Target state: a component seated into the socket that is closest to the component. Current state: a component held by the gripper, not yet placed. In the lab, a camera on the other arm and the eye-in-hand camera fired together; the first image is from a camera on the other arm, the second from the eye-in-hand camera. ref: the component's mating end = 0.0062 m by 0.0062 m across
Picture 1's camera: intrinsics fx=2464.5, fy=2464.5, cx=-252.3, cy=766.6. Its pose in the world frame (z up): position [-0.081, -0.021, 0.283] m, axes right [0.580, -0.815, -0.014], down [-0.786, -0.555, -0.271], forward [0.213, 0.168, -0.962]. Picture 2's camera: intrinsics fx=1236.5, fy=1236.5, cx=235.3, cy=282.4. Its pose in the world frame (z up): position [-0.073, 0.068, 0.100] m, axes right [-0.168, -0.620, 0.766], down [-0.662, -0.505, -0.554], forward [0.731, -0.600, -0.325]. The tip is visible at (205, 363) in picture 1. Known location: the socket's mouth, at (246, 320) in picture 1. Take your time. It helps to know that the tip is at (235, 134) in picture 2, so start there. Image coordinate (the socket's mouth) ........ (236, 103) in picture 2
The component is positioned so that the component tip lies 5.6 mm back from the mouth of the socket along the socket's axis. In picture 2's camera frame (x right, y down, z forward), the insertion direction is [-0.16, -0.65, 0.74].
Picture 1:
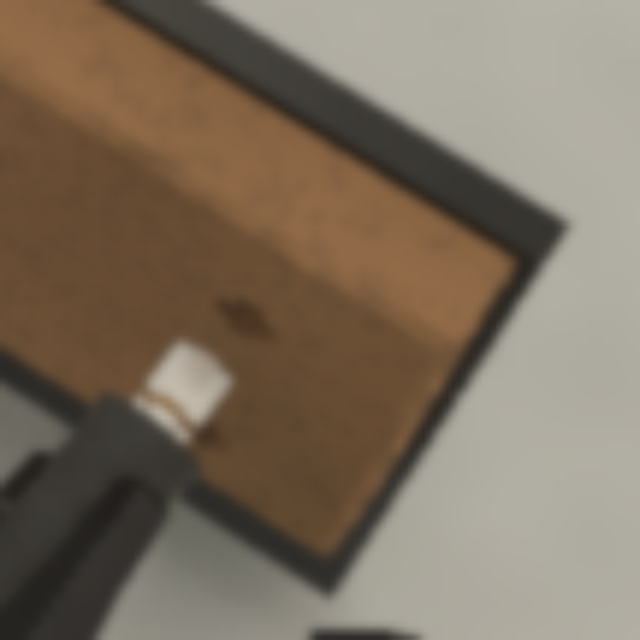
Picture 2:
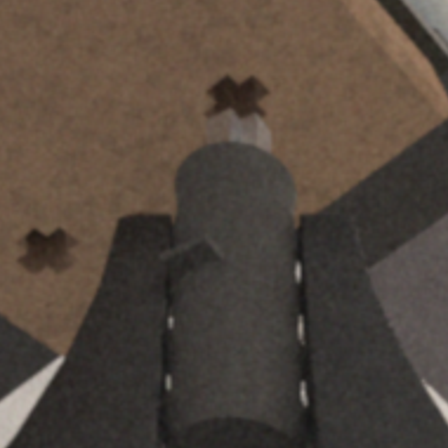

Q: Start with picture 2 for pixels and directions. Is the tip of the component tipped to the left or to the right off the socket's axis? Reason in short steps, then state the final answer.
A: Tip at (235, 134)
30 mm back along its center line: (235, 373)
If it were straight, that would be at (296, 351)
The difference has a component of 64.6 px to the left
At about 12.75 px/mm, that's 64.6 / 12.75 = 5.1 mm
Its tail end leans asin(5.1 / 30) = 10° that way, so its tip points to the right
Answer: Right

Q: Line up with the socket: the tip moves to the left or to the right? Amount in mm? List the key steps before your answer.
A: Tip at (235, 134), socket at (236, 103)
Gap along the axis ≈ 5.6 mm
Pushed straight in, it lands at (226, 102)
Its miss has a component of 9.2 px to the left
Scale that way ≈ 10.07 px/mm
Offset = 9.2 / 10.07 = 0.9 mm
Answer: Right, 0.9 mm

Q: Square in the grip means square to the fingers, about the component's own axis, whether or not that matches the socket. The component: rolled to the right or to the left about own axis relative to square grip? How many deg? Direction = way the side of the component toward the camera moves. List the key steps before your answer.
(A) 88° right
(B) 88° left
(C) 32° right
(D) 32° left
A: Across its tip, its midline runs from (208, 147) to (263, 120)
Square in the fingers, that would run from (203, 134) to (267, 134)
So it's rolled about 32° to the left
Answer: D

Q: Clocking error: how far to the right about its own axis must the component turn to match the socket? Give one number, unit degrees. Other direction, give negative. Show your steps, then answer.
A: Across its tip, its midline runs from (208, 147) to (263, 120)
Matched to the socket, that would run from (210, 150) to (261, 118)
So it's rolled about 7° to the right
Answer: -7

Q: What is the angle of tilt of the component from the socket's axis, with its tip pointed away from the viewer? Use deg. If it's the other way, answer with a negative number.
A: -2

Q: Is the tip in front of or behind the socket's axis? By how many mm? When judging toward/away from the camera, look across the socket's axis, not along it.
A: In front, 0.4 mm
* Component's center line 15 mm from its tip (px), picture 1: (107, 487)
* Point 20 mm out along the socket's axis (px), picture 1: (127, 479)
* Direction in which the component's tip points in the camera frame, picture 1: [0.62, -0.78, 0.04]
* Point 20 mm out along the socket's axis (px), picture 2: (272, 227)
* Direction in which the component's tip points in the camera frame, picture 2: [0.00, -0.71, 0.70]
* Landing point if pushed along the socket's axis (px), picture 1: (238, 319)
